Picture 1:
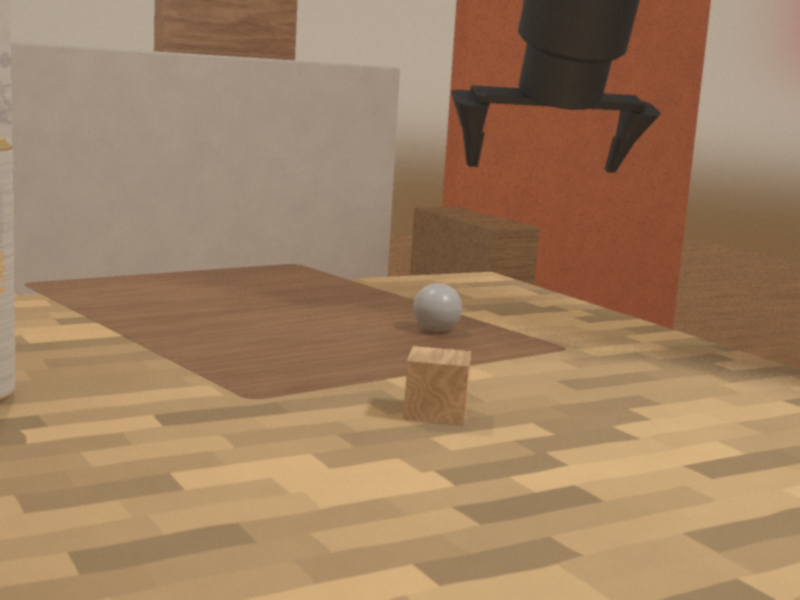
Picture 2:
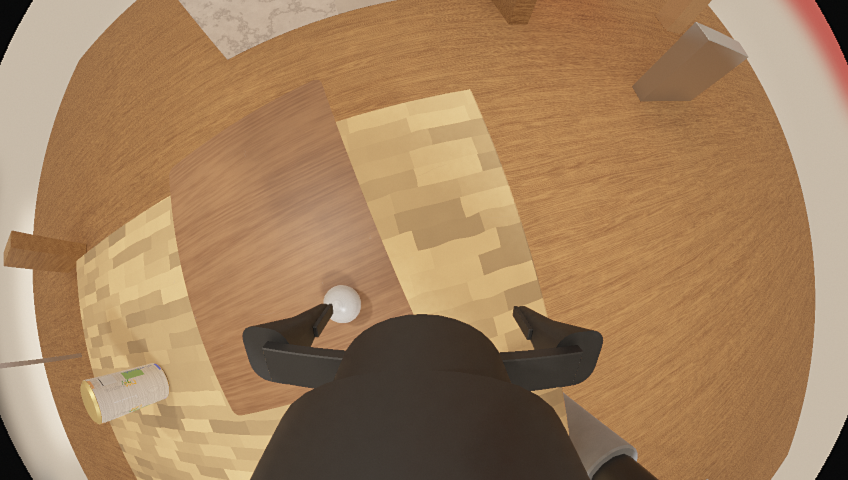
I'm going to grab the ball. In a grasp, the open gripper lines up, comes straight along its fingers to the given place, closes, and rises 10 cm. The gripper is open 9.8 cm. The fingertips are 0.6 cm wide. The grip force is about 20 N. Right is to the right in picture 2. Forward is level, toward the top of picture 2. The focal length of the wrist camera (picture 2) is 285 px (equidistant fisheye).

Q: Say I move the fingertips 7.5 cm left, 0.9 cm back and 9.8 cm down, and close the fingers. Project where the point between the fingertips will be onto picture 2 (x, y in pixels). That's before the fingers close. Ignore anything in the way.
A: (339, 305)

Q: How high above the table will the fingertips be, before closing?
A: 2.0 cm

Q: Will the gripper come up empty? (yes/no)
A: no
